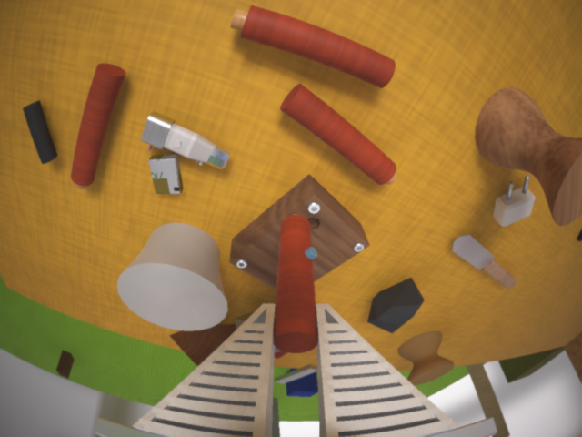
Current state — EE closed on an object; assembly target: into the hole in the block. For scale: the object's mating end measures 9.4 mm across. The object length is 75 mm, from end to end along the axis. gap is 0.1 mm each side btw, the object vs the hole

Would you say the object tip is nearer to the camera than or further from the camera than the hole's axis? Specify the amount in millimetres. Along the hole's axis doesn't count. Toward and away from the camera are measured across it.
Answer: 5.3 mm nearer
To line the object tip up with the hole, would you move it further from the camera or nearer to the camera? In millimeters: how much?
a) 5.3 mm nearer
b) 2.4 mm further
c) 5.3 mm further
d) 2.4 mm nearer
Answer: c
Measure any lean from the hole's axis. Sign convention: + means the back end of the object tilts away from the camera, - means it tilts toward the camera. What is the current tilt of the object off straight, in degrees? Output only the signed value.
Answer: -4
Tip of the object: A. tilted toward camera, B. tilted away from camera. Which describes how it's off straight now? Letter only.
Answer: B
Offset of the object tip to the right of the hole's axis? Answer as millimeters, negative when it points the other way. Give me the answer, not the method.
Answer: -8.4
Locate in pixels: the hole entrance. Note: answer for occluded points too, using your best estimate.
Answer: (311,224)
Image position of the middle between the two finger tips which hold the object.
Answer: (295,307)
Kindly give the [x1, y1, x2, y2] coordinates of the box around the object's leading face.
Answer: [287, 214, 303, 227]
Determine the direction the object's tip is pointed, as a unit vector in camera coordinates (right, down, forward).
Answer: [0.00, -0.57, 0.82]
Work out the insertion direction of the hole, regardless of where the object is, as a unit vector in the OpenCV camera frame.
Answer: [-0.09, -0.61, 0.79]
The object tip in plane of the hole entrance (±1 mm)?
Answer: Yes
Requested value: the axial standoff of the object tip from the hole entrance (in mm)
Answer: 0.6
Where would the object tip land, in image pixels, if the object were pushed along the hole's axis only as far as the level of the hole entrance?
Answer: (295,219)
